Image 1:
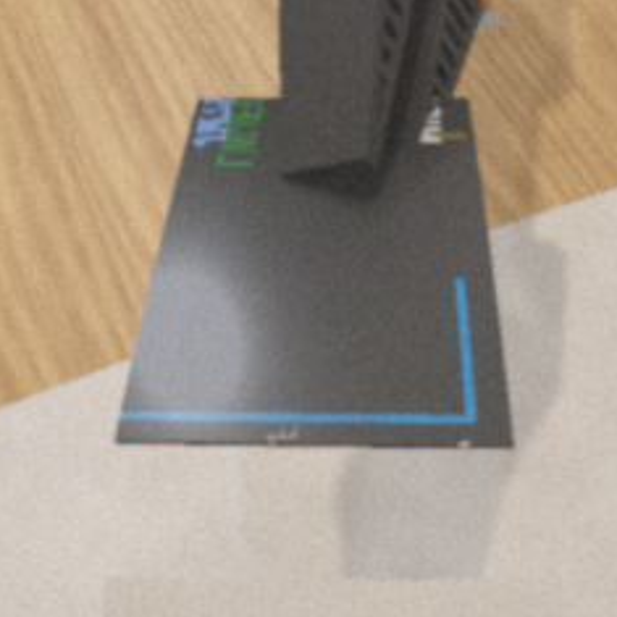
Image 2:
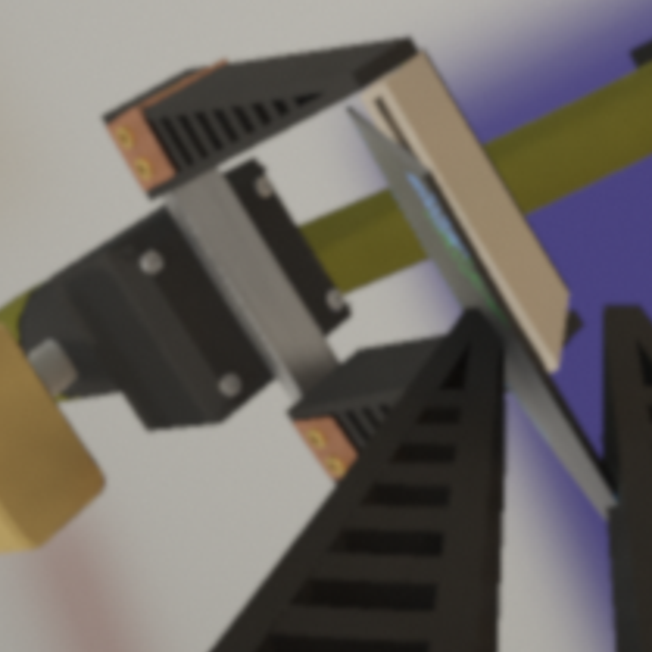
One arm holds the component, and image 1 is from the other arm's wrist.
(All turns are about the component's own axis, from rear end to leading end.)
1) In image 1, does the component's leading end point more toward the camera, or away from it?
toward

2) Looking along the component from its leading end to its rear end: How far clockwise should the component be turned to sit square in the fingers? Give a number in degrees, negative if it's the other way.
-28

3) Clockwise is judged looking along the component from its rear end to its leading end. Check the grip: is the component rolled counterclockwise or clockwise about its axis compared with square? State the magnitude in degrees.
counterclockwise, 28°

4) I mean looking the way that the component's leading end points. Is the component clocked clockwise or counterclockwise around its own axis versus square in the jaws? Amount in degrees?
counterclockwise, 28°

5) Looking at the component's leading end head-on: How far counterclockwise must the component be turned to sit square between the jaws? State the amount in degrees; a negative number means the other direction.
28
